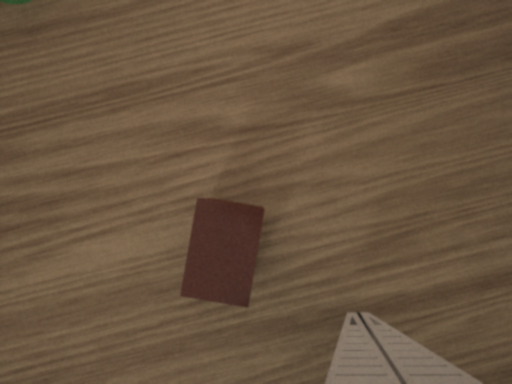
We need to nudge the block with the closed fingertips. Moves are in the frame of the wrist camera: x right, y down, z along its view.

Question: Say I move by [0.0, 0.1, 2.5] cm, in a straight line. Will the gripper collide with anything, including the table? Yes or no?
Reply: Yes
